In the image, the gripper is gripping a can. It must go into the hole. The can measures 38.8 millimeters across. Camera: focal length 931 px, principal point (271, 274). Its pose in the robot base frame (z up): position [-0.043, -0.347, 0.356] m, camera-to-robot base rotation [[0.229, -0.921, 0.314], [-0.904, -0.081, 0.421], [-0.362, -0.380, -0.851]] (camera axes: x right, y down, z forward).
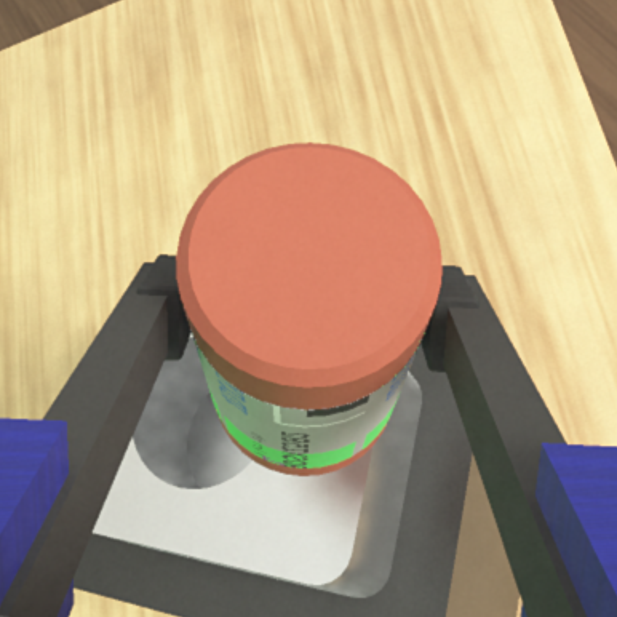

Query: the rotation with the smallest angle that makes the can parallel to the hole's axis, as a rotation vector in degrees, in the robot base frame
[-20, -3, 0]
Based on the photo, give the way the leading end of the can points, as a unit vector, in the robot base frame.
[-0.05, 0.34, -0.94]
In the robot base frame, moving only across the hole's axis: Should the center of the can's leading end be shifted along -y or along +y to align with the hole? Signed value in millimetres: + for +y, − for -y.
+34.8
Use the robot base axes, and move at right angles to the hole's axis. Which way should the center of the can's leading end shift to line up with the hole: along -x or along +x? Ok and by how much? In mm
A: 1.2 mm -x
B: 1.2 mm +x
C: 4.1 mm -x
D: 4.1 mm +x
C
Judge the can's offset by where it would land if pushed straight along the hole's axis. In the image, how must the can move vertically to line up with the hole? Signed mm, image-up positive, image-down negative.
+4.6 mm
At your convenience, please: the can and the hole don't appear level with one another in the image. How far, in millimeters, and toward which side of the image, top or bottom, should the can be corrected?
Toward the top, 4.6 mm
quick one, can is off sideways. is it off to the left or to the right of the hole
to the right
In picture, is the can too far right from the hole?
Yes
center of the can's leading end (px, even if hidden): (303, 387)
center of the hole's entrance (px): (201, 409)
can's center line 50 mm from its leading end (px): (306, 307)
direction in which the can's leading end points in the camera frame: [0.02, 0.38, 0.93]
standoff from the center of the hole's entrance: 21.9 mm
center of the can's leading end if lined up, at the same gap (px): (161, 384)
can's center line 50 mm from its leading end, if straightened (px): (205, 306)
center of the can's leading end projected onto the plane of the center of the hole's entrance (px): (334, 413)
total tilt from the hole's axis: 20 deg
